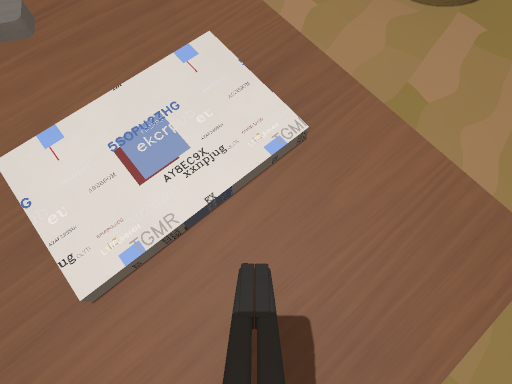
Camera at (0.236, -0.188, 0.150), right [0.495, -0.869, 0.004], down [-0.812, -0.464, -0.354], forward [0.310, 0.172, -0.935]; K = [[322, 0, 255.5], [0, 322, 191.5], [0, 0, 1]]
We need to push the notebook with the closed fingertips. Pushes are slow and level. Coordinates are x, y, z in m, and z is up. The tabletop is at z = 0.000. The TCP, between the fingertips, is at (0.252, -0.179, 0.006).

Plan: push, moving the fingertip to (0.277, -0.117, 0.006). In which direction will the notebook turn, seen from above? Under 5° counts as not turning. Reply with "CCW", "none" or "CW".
none

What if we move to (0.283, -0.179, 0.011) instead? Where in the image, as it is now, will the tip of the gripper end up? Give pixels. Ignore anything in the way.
(289, 207)

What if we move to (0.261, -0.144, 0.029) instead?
(191, 199)

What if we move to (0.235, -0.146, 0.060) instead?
(124, 242)

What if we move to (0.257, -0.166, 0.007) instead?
(237, 244)
